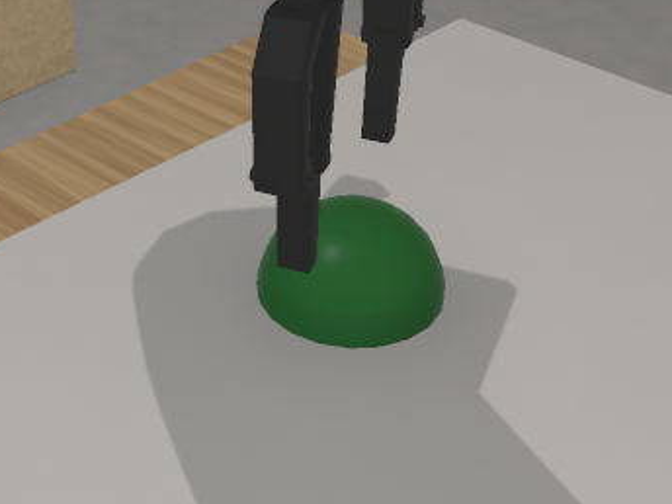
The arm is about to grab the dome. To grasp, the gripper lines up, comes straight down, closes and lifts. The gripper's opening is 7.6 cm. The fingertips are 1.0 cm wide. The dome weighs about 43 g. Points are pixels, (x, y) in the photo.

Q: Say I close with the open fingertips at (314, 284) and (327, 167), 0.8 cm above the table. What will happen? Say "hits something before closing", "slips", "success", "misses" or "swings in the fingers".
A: hits something before closing
